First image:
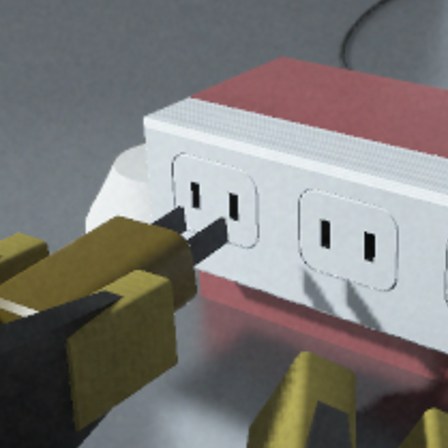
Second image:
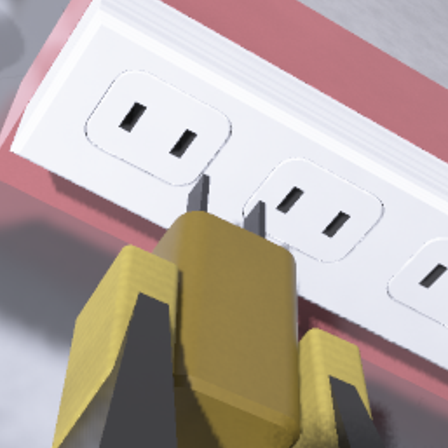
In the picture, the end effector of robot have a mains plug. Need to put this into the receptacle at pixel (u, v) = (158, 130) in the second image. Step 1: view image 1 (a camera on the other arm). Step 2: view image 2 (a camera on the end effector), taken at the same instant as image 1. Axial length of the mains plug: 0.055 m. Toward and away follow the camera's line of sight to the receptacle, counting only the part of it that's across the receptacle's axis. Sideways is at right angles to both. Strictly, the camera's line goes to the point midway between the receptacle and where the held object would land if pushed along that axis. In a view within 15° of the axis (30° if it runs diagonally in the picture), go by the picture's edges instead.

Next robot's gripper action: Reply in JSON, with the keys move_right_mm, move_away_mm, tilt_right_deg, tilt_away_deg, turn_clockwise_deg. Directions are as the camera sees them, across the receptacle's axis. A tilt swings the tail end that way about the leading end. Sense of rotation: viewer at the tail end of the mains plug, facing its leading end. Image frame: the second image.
{"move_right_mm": -15.4, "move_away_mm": -0.9, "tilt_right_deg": 1, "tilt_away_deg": -3, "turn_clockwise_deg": 2}
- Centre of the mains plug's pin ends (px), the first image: x=204, y=223
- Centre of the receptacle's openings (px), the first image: x=214, y=201
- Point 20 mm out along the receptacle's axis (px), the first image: x=162, y=231
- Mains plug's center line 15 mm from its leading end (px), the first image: x=161, y=252
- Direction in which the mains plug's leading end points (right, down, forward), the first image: [0.52, -0.38, 0.77]
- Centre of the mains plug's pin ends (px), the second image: x=227, y=197
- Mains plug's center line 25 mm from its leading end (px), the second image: x=221, y=289
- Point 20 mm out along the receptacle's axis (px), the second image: x=150, y=185
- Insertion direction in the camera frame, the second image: [0.03, -0.49, 0.87]
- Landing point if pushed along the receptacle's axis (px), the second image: x=228, y=139
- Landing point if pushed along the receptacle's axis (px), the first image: x=257, y=191
